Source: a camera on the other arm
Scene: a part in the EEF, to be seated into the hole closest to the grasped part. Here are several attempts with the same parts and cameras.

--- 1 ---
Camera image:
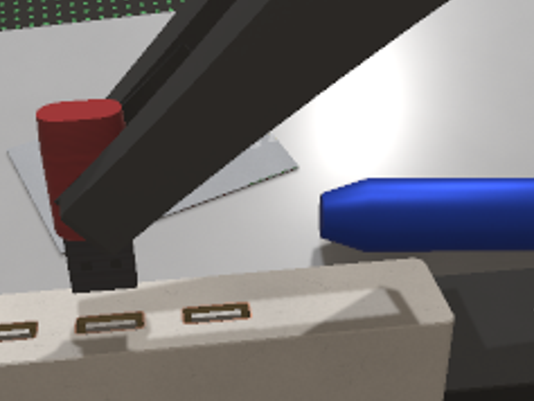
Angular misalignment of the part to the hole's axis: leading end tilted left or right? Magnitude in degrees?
0°
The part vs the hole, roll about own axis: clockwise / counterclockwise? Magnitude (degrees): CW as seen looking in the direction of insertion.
0°
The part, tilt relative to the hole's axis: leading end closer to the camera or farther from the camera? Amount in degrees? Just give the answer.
0°
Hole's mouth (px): (110, 322)
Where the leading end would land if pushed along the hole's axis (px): (111, 322)
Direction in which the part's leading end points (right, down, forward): [0.04, 0.80, 0.60]

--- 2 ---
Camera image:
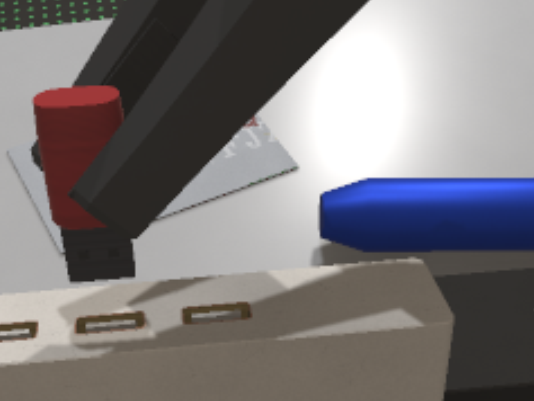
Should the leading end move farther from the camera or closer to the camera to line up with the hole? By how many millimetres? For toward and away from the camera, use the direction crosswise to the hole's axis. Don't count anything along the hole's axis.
0 mm
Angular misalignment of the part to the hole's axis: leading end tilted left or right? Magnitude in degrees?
0°
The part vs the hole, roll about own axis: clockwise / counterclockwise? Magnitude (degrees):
0°
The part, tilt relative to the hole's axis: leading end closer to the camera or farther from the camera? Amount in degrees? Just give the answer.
0°
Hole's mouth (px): (110, 322)
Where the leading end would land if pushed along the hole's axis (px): (110, 322)
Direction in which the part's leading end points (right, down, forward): [0.04, 0.80, 0.60]

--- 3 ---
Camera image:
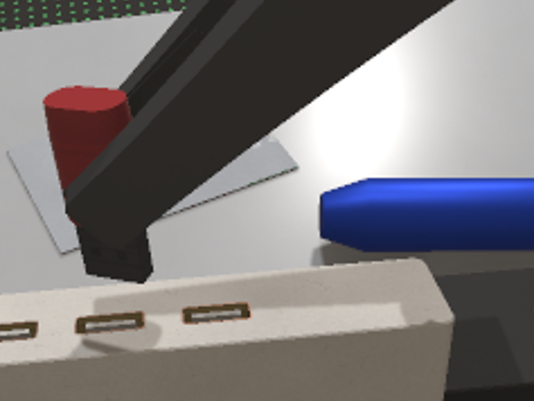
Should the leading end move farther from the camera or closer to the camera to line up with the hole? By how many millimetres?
Farther, 1 mm
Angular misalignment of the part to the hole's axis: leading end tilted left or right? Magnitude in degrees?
Right, 3°
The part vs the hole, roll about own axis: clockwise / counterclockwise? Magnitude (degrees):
Clockwise, 28°
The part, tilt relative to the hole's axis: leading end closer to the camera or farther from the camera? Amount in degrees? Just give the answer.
Farther, 2°
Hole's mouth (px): (110, 322)
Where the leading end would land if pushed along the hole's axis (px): (126, 323)
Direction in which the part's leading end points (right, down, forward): [0.08, 0.77, 0.63]

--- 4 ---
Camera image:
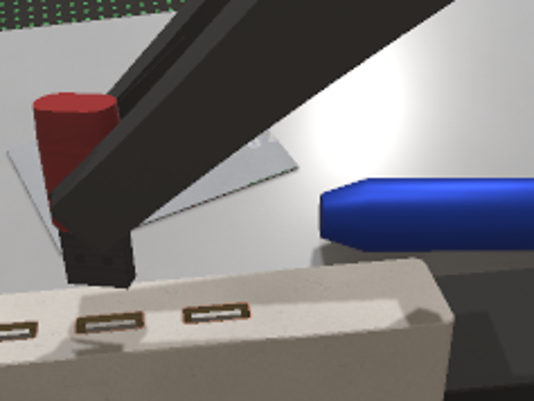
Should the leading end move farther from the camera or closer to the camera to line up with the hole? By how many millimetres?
0 mm
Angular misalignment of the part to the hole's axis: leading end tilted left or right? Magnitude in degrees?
0°
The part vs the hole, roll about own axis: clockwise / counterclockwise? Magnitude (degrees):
Clockwise, 19°
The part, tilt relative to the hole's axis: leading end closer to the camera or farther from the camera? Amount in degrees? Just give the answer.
Closer, 2°
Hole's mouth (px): (110, 322)
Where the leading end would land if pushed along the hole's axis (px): (108, 323)
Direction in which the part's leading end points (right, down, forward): [0.05, 0.82, 0.58]

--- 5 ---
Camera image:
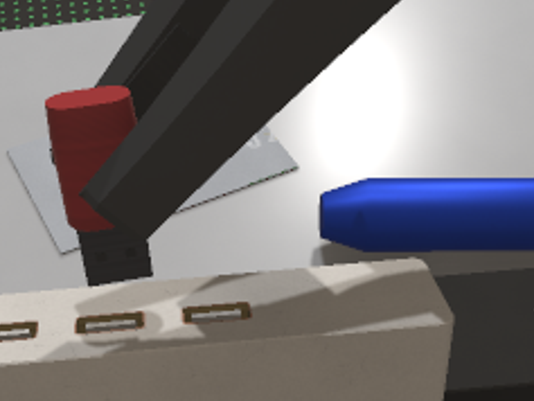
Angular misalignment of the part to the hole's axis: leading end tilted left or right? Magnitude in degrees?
Right, 2°
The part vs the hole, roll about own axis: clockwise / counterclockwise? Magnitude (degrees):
Counterclockwise, 6°
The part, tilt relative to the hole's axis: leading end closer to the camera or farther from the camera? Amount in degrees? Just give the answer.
Closer, 2°
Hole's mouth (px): (110, 322)
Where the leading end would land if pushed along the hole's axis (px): (126, 321)
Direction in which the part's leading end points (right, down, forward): [0.08, 0.82, 0.57]
